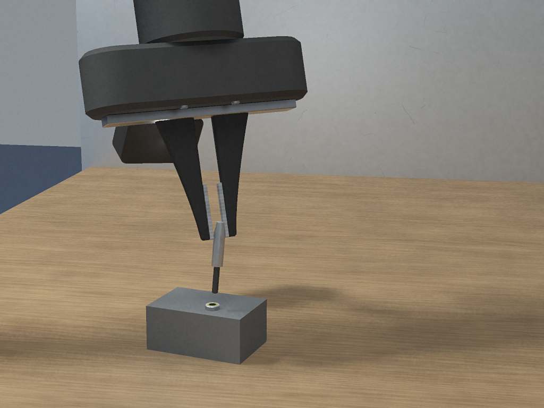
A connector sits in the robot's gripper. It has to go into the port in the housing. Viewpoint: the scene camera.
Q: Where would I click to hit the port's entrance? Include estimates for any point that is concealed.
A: (212, 304)

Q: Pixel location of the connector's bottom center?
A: (214, 293)

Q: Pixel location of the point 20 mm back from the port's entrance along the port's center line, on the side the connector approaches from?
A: (212, 274)

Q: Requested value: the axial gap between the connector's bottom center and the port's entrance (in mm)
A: 9.3 mm

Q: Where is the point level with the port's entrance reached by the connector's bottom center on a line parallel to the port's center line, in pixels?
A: (214, 306)

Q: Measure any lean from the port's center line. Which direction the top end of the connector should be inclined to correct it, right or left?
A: It should be inclined to the left.

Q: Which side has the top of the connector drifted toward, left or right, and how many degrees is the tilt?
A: Right, 4.7°

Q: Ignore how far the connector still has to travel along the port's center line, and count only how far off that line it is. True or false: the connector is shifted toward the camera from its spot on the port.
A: True

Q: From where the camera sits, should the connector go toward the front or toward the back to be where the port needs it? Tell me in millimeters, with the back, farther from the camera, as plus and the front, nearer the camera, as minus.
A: +4.8 mm
